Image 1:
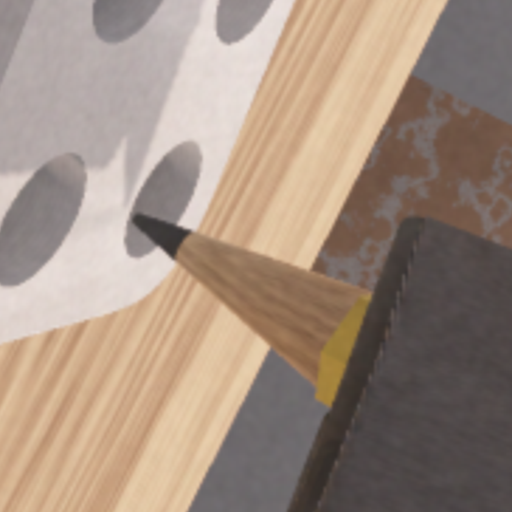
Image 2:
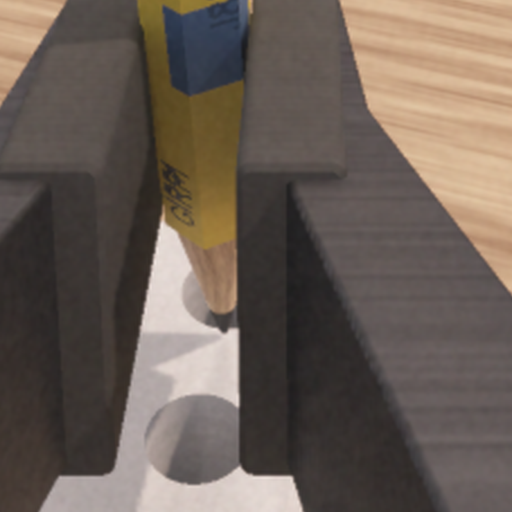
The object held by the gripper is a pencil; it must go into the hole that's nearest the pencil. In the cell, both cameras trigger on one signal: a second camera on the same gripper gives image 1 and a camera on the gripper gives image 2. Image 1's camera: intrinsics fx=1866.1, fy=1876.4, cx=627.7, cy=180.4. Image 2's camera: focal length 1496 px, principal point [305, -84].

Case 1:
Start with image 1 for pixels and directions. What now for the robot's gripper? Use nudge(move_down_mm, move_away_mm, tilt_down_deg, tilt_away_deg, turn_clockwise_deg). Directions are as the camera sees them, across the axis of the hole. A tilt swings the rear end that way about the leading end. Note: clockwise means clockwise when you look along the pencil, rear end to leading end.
nudge(-2.5, 6.4, -2, 7, 0)
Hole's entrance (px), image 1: [164, 199]
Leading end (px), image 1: [136, 218]
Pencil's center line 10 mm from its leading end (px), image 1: [229, 272]
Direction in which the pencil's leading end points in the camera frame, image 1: [-0.85, -0.44, 0.29]
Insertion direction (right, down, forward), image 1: [-0.88, -0.44, 0.17]
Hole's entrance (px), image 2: [229, 291]
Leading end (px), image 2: [224, 330]
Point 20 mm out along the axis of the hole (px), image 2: [224, 168]
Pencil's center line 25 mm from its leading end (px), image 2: [212, 194]
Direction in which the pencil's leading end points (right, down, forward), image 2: [0.01, 0.75, 0.66]
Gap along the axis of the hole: 1 mm
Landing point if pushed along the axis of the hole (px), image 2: [224, 337]
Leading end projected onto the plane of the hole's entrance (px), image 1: [124, 211]

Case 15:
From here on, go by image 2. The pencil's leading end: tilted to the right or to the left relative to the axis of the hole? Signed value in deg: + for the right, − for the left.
1

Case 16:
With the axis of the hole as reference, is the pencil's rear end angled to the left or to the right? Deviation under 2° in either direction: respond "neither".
neither

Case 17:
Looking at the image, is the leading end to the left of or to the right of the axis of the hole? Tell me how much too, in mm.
1 mm left

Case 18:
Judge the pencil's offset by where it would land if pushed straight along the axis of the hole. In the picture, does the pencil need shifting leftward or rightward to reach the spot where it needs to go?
It needs shifting rightward.
